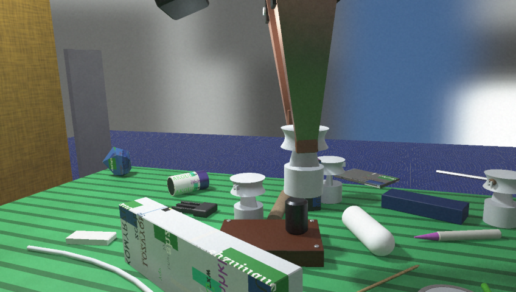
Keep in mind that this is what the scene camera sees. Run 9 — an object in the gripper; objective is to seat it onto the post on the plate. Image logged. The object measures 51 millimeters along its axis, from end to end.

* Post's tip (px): (296, 199)
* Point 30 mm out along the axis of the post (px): (296, 166)
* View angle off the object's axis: 72°
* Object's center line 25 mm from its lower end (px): (304, 161)
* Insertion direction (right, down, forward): [0.03, 0.98, 0.20]
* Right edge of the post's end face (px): (305, 199)
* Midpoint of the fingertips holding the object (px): (301, 146)
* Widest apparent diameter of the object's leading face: 39 px
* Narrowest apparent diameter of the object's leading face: 12 px
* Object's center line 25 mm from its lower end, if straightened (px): (303, 161)
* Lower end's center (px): (303, 192)
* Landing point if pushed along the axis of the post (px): (303, 214)
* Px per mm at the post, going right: 1.1

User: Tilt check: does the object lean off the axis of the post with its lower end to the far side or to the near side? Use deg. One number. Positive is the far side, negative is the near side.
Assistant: 0

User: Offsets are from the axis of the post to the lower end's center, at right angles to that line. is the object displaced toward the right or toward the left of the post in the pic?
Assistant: toward the right

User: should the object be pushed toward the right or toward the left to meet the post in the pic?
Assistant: toward the left

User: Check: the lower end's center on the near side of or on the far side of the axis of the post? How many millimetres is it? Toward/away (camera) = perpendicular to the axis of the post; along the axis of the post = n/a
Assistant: Can't tell exactly from this view: somewhere between 44.0 mm to the near side and 33.0 mm to the near side. A closer look or another angle would help.
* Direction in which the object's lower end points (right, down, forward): [0.00, 0.98, 0.20]

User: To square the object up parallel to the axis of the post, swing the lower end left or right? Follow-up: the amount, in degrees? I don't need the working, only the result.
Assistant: Right, 1°
